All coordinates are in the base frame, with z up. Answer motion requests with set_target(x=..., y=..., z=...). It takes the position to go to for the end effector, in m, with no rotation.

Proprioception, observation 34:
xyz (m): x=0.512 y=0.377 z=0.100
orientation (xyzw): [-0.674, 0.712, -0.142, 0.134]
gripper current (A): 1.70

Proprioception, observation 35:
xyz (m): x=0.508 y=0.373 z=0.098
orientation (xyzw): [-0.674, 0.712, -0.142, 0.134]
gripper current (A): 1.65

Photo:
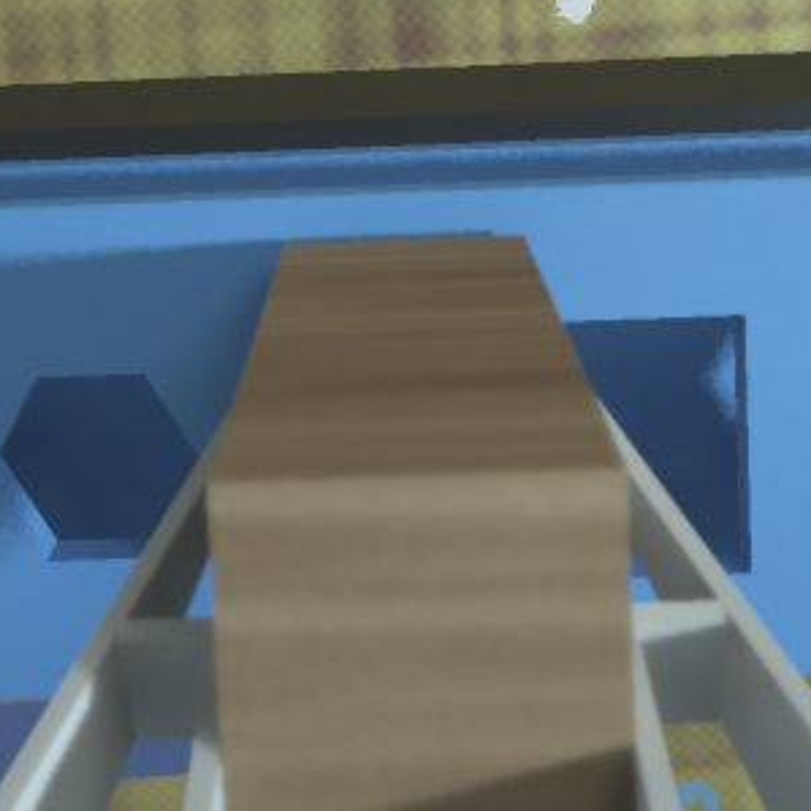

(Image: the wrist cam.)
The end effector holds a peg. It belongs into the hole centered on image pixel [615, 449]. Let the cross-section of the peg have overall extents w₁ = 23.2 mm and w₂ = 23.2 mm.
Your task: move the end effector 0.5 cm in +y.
set_target(x=0.508, y=0.378, z=0.098)

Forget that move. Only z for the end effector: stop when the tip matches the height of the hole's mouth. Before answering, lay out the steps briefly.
Now at x=0.508 y=0.373 z=0.098
Move by x=0.000 y=0.000 z=-0.002
x: 0.508 + 0.000 = 0.508
y: 0.373 + 0.000 = 0.373
z: 0.098 - 0.002 = 0.096
Final answer: set_target(x=0.508, y=0.373, z=0.096)
